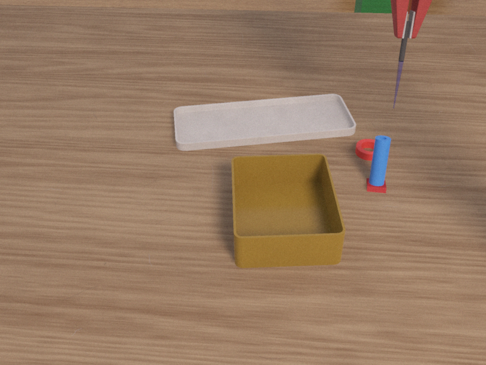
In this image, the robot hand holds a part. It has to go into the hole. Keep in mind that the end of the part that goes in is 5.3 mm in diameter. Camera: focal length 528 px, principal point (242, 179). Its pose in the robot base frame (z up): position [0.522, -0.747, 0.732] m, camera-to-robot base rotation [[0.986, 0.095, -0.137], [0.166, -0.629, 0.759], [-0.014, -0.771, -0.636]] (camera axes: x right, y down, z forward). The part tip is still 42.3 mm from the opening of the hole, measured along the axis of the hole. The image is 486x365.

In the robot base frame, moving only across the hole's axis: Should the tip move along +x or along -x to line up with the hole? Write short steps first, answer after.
Move right ≈ -6.2 mm, along [0.99, -0.12, 0.03]
Move farther from the camera ≈ 17.7 mm, along [0.13, 0.96, -0.23]
x: -6.2 × 0.99 + 17.7 × 0.13 = -3.8 mm
=> -x
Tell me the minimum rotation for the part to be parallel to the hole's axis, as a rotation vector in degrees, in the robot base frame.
[0, 0, 0]
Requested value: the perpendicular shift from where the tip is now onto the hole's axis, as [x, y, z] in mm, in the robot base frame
[-3.9, 17.8, -4.3]
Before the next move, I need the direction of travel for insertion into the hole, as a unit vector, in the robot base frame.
[0.00, -0.23, -0.97]
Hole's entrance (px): (383, 138)
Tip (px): (393, 108)
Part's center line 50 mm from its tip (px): (400, 62)
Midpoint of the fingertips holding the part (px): (404, 37)
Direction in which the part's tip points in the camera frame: [-0.03, 0.90, 0.44]
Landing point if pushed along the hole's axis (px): (387, 144)
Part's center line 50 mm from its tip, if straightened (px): (400, 62)
